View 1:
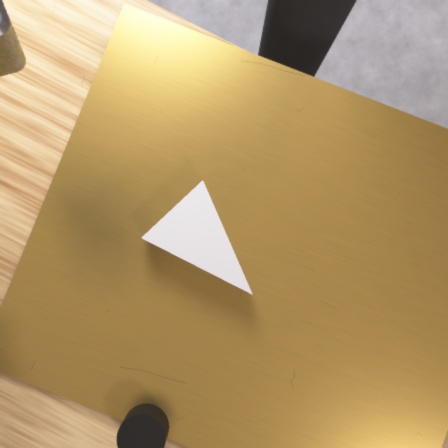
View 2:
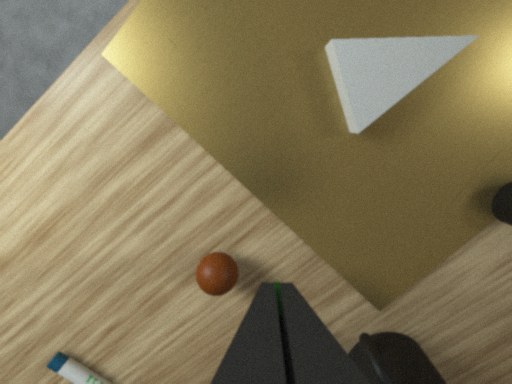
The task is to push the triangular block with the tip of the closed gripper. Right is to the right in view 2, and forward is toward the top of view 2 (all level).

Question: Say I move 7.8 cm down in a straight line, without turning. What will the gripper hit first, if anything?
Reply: Nothing
